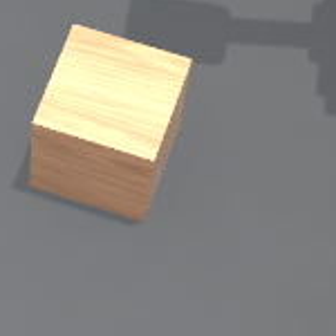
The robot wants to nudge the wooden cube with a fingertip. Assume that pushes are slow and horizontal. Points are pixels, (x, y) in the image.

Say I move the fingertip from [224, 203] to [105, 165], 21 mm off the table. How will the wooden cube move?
It slides, and turns clockwise by about 30° (seen from above).
